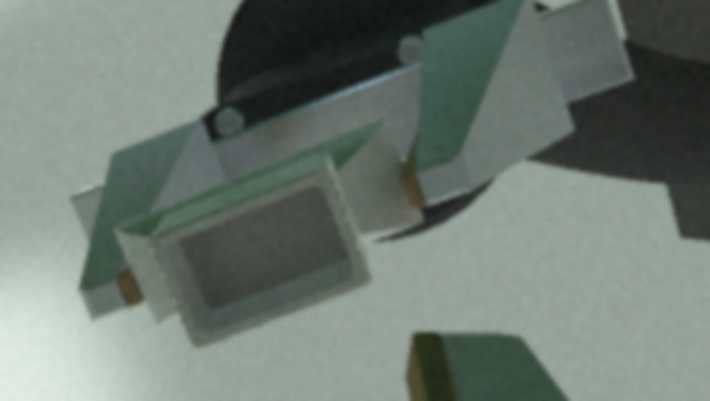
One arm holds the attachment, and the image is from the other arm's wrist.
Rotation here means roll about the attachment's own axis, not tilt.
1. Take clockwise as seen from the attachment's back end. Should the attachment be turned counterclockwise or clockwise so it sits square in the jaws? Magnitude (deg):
0.8° counterclockwise

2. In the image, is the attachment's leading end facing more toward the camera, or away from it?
toward
